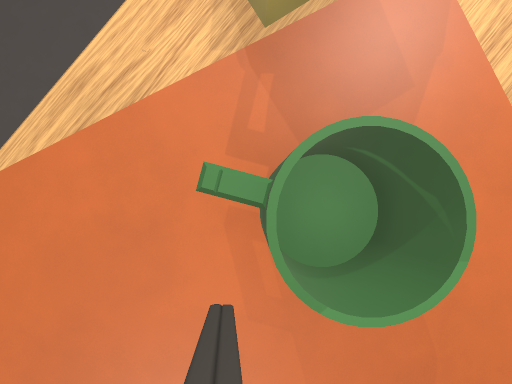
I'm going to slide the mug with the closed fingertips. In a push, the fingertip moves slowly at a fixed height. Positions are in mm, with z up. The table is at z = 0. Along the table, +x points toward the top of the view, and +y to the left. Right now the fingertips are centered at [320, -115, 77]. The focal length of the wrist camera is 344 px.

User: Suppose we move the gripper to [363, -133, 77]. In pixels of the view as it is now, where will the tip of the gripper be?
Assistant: [269, 204]

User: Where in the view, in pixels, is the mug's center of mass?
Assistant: [324, 210]

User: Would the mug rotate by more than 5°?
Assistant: Yes

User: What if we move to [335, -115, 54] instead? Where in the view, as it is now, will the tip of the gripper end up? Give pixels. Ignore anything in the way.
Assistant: [226, 264]

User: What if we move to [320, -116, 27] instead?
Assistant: [232, 282]
